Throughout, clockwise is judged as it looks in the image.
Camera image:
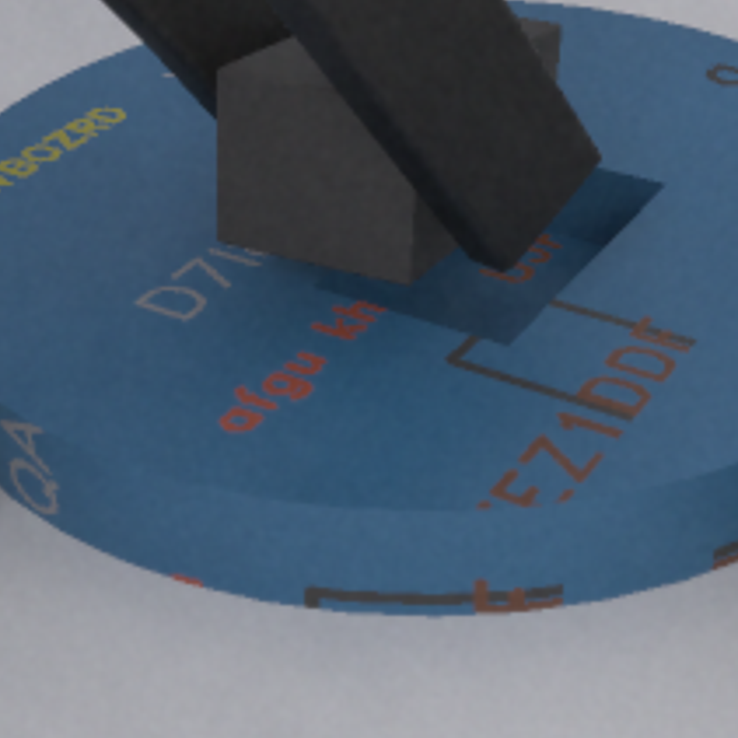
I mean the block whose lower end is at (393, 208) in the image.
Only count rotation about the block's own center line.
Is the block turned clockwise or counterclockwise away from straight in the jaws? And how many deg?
counterclockwise, 30 degrees
